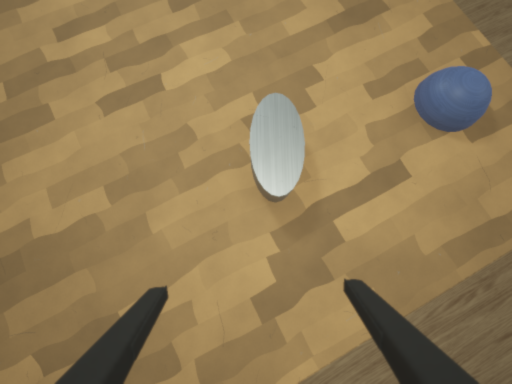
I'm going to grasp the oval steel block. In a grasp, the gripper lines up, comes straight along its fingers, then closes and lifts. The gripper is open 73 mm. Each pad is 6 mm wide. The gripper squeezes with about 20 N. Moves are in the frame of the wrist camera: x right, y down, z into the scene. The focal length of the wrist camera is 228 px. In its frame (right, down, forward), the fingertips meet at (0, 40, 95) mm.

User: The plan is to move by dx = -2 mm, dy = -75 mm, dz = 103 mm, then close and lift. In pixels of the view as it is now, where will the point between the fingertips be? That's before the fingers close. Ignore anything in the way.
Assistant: (254, 152)

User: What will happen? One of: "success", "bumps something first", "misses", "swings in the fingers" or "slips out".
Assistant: bumps something first

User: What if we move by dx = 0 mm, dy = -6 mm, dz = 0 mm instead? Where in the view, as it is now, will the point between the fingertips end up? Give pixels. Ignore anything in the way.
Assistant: (256, 274)

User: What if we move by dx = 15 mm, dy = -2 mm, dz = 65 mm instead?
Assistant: (277, 245)
